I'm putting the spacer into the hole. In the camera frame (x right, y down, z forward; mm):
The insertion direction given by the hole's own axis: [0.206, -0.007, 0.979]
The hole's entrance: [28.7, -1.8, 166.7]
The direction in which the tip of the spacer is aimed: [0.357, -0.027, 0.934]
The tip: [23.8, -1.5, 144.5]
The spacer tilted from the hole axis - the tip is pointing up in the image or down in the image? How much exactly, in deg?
1 degree up
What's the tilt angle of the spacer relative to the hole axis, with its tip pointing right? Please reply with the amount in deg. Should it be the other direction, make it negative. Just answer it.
9
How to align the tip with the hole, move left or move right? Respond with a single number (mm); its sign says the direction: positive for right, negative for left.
0
